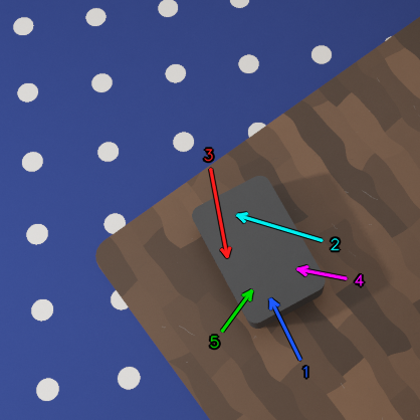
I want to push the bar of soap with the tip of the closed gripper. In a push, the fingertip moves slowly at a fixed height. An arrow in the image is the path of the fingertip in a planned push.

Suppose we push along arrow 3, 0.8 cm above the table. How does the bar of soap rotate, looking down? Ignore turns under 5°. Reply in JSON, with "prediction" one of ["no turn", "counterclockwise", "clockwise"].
{"prediction": "counterclockwise"}

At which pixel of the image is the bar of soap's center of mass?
(258, 252)

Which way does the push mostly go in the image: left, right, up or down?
down
